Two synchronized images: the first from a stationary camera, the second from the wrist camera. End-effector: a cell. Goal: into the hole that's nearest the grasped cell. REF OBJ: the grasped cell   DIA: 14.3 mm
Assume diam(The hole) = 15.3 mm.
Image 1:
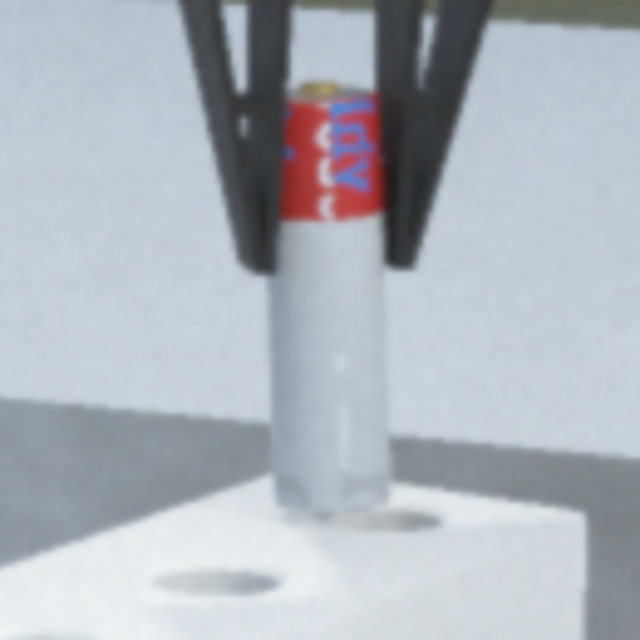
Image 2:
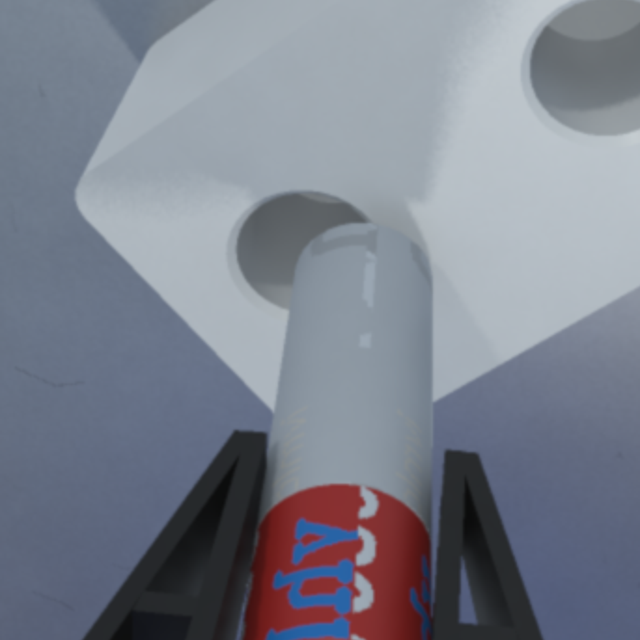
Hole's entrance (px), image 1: [381, 515]
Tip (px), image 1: [333, 501]
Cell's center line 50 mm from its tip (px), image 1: [319, 93]
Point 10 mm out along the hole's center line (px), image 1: [382, 434]
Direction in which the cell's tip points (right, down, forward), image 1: [0.04, 1.00, 0.05]
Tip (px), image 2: [363, 277]
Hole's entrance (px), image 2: [306, 259]
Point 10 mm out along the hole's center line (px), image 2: [293, 318]
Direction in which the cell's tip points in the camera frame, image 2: [0.02, -0.43, 0.90]
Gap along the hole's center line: 2 mm
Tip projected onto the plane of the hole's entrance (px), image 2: [365, 266]
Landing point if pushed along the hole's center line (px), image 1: [332, 517]

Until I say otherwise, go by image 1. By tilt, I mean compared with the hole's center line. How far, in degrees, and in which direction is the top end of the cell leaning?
3° to the left

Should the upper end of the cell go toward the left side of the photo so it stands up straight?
No

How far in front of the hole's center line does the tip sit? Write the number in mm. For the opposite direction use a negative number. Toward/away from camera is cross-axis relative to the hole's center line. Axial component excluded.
+2

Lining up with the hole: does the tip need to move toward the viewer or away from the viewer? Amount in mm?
Away, 2 mm

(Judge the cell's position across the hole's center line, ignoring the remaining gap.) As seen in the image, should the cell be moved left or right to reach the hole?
Right

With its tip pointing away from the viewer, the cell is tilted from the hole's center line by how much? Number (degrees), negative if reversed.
-1

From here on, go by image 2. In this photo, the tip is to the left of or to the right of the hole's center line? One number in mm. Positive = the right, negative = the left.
+6

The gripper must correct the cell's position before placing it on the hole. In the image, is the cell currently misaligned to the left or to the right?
To the right

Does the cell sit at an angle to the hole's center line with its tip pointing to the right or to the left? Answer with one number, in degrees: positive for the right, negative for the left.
-3

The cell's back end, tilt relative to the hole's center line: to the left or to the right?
Right
